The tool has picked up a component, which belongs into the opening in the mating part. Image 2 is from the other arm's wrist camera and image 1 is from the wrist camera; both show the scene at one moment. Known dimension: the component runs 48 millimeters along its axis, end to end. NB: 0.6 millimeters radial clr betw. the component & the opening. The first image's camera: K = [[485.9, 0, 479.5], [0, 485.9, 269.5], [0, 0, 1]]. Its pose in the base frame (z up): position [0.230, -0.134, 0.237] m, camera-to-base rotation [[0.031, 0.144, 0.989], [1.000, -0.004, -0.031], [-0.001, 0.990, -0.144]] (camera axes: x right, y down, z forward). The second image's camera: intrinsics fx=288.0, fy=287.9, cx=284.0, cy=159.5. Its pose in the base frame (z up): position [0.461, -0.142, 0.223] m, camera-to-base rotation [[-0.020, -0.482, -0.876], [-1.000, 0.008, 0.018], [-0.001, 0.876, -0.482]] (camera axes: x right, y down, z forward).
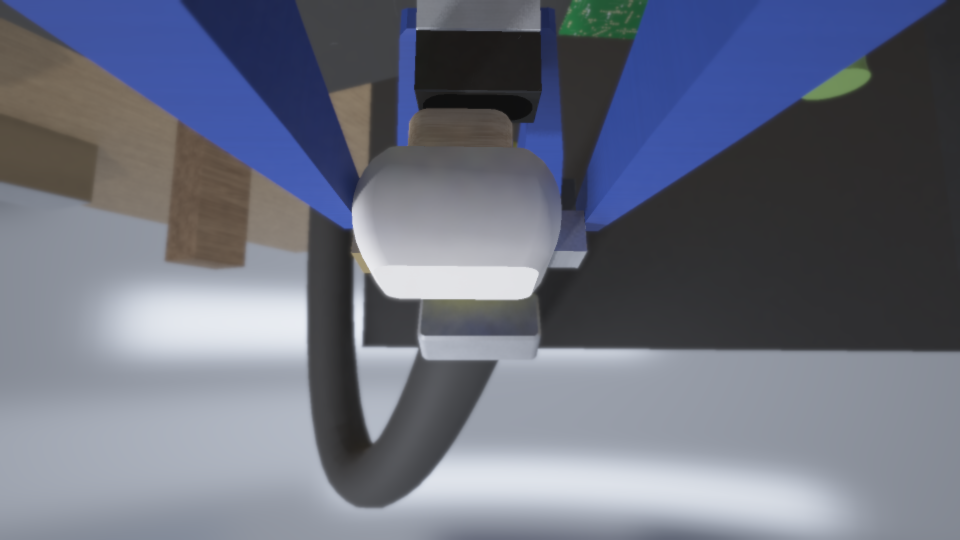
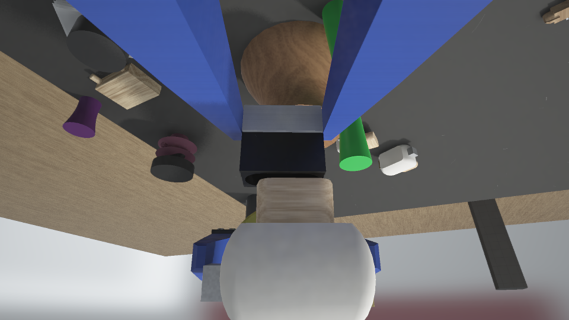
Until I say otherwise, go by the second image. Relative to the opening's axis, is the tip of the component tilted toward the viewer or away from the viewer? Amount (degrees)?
9.7° toward
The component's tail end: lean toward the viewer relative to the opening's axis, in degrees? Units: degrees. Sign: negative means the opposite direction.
-9.7
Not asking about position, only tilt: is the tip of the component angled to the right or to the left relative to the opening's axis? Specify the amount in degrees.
0.3° right
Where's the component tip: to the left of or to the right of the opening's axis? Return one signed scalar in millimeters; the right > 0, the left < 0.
5
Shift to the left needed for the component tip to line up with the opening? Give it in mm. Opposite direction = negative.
5
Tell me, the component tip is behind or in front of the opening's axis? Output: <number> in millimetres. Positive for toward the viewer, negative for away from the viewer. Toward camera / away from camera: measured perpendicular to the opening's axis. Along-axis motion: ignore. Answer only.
4
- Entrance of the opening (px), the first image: (477, 108)
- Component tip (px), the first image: (460, 122)
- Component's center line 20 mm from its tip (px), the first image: (459, 184)
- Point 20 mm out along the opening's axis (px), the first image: (477, 177)
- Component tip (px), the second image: (294, 181)
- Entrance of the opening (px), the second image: (282, 180)
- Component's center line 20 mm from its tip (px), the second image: (295, 234)
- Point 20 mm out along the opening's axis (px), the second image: (282, 230)
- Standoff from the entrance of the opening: 2 mm
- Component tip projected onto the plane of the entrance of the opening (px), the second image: (294, 176)
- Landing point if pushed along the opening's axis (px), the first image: (461, 115)
